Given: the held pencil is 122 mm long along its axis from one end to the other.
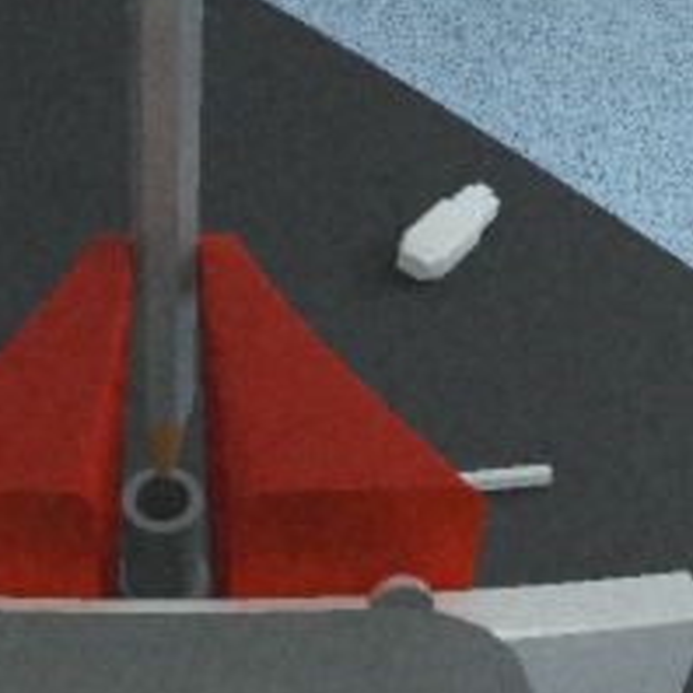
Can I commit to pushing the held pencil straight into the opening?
Not yet. Swing the held pencil's back end 3° closer to the camera, pivoting on its lower end. Shift the held pencil 6.7 mm farther from the camera. Then slide it straight in.
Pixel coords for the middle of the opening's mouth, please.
(162, 498)
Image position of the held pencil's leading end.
(164, 491)
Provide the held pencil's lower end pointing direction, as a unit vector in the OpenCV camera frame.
[0.00, 0.80, 0.60]
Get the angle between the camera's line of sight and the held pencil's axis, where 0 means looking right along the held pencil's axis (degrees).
40
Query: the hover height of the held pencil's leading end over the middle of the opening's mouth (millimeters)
11.5
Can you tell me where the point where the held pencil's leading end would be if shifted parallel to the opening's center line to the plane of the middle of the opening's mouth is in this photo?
(164, 524)
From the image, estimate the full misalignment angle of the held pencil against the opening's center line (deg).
3
